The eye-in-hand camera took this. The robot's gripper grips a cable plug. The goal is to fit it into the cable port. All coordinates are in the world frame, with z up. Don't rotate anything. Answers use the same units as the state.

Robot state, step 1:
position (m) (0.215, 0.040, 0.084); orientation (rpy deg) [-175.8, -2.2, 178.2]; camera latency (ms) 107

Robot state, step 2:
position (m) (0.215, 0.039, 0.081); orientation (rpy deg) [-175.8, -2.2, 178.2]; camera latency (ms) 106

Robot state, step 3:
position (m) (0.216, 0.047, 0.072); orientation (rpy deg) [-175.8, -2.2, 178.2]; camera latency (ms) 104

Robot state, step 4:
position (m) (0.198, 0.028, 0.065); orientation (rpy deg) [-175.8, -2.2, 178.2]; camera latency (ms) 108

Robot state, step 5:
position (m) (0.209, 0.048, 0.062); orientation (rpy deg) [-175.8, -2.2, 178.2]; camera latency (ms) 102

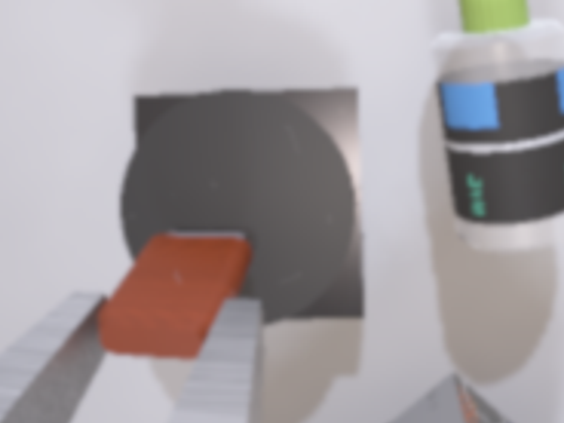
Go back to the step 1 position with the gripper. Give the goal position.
(0.215, 0.040, 0.084)
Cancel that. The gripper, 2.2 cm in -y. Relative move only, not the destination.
(0.000, -0.022, 0.000)
